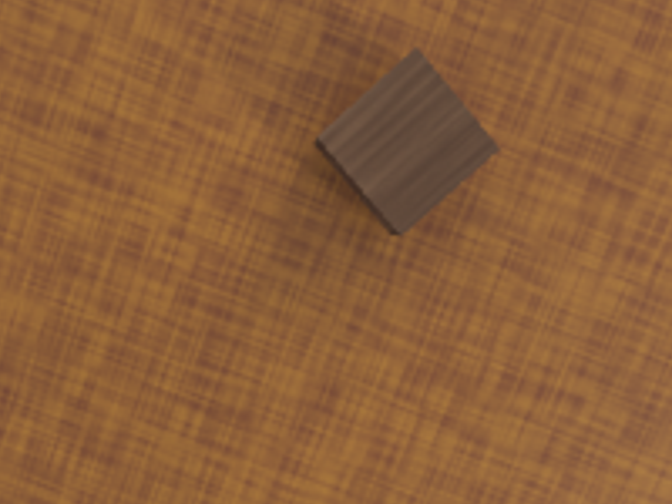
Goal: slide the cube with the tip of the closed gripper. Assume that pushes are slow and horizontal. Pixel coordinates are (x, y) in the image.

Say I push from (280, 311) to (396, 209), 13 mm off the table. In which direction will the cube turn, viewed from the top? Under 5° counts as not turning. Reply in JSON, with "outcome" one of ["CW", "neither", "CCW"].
{"outcome": "CCW"}
